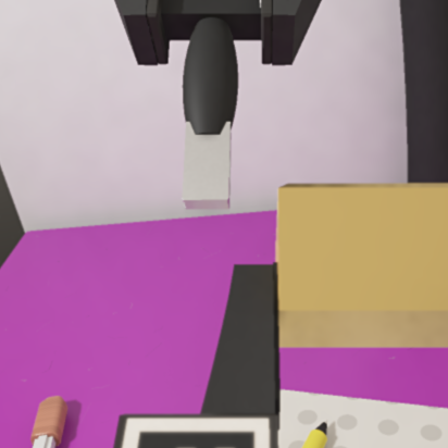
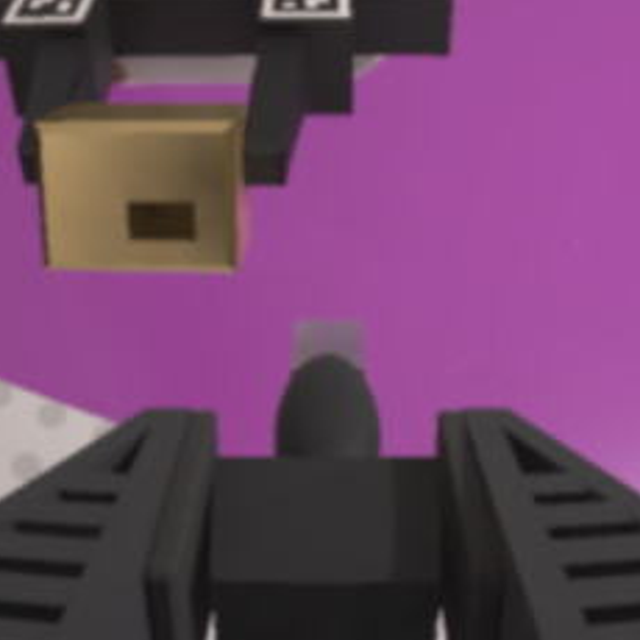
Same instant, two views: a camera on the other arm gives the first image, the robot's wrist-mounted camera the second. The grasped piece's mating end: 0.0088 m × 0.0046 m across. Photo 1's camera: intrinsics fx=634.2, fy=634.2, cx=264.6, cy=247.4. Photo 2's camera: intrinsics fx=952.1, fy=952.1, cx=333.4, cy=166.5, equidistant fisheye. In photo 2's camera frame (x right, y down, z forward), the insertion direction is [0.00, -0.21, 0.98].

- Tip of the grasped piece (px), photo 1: (206, 204)
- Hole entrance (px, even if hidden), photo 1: (341, 219)
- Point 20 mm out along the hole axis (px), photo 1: (336, 117)
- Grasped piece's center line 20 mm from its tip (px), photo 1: (209, 115)
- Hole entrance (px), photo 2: (160, 221)
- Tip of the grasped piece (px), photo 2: (328, 335)
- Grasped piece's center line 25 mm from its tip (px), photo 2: (327, 416)
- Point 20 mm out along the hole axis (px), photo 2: (132, 263)
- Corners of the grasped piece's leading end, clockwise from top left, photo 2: (297, 320), (358, 320), (358, 350), (297, 350)
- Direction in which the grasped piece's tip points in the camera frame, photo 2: [0.00, -0.20, 0.98]
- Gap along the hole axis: 9.2 mm
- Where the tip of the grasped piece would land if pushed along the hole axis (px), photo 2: (328, 311)
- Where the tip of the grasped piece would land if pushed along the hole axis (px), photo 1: (204, 249)
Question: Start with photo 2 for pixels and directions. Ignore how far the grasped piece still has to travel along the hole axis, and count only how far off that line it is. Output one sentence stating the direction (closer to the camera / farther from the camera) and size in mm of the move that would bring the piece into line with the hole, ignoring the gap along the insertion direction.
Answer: Move it 6.0 mm closer to the camera.
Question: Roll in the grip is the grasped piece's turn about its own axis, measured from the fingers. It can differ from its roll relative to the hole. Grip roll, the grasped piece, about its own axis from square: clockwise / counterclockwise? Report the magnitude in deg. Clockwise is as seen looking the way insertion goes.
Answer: 0°
